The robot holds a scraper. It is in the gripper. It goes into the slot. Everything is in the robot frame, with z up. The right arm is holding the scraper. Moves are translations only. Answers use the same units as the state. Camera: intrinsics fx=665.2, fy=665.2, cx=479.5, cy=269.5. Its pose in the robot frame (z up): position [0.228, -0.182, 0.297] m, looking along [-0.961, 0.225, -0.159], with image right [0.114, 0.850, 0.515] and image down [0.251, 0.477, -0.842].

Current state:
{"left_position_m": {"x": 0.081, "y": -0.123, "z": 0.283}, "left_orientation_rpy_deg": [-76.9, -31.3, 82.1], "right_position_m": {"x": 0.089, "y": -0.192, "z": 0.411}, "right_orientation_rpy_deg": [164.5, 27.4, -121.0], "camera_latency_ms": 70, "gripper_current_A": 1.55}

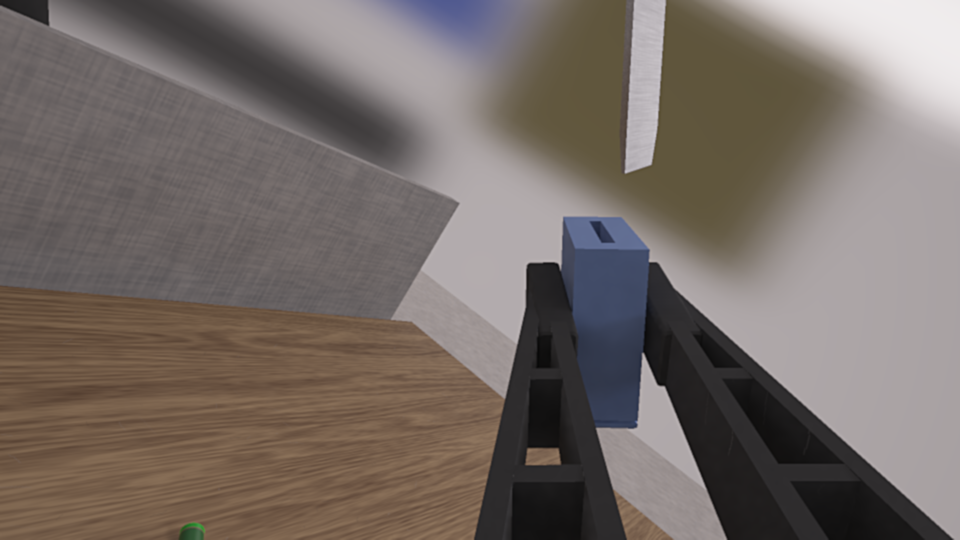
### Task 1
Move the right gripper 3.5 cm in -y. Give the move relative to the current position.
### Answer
{"x": 0.000, "y": -0.035, "z": 0.000}
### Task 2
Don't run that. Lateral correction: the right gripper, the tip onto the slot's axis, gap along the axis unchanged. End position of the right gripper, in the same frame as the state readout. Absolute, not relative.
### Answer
{"x": 0.088, "y": -0.198, "z": 0.407}
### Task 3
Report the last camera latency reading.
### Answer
70 ms
